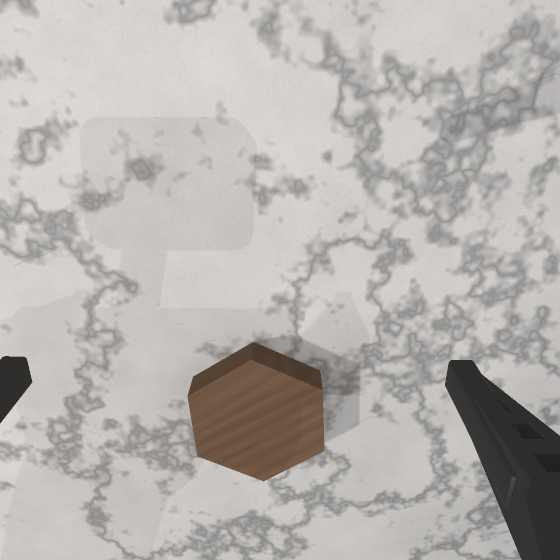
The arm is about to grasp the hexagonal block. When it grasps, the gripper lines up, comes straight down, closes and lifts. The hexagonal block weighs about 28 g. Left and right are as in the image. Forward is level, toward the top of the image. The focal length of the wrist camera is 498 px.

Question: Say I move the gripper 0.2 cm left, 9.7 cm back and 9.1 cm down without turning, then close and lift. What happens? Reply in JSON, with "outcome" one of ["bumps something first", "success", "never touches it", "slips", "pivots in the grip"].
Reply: {"outcome": "success"}
